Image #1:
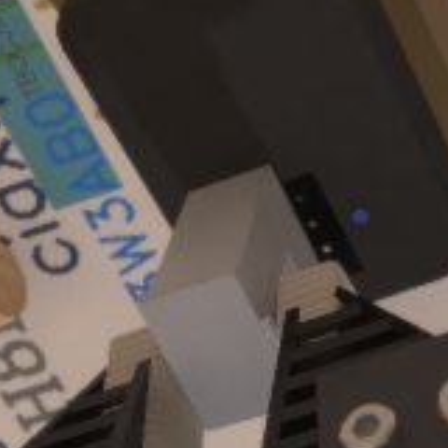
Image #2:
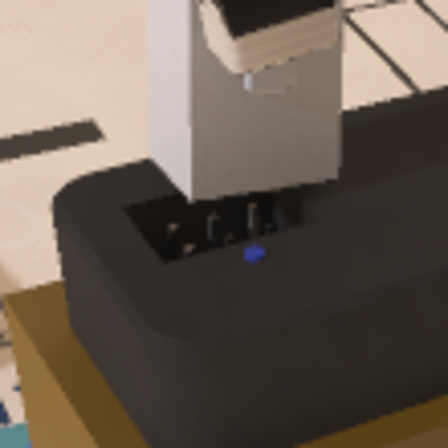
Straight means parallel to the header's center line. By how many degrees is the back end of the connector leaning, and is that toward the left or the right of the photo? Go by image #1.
6.2°, toward the left.
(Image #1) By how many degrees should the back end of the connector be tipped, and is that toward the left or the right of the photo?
6.2°, toward the right.
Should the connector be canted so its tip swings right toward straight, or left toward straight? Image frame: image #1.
Left
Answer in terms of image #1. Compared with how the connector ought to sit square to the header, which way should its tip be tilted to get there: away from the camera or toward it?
Toward it
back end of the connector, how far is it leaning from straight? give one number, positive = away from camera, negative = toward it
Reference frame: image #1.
-4.0°
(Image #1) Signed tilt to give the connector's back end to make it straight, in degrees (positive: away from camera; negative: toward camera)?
+4.0°
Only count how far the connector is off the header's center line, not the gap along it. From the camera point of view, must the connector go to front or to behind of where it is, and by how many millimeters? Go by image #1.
To behind, 2 mm
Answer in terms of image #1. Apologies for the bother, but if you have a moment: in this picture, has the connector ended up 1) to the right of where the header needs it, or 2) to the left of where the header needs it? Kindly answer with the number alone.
2
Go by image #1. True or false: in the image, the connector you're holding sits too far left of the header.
True
